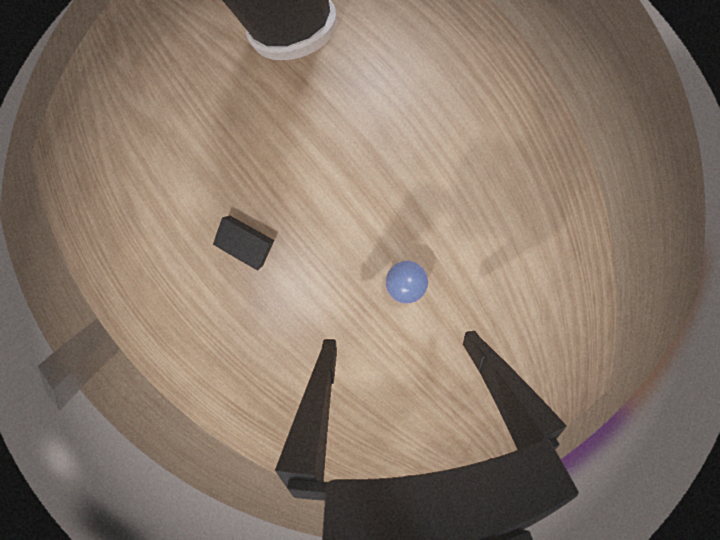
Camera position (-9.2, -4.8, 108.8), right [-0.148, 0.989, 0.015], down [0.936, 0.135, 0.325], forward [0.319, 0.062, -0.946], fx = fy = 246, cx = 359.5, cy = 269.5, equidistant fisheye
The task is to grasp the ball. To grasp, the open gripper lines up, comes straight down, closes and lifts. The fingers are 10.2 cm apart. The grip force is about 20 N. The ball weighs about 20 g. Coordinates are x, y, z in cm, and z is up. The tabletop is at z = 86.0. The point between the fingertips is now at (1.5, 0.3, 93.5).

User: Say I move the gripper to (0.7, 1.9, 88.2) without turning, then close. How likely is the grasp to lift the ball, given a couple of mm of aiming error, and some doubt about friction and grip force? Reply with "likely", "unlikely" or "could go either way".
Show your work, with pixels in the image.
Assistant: Open fingertips: (358, 307) and (459, 302)
Their height above the table: 2.2 cm
Way in: clear.
The fingers overlap it by 0.5 cm from their tips.
They only catch its edge, so the first finger pushes it aside.
Answer: unlikely
